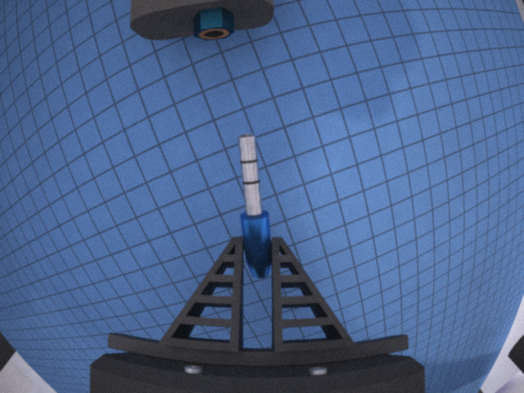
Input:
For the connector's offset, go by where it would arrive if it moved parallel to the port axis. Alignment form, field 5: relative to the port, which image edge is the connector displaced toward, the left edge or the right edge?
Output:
Right edge

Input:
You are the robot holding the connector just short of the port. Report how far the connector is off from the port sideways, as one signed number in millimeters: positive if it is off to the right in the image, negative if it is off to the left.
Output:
+9.0 mm
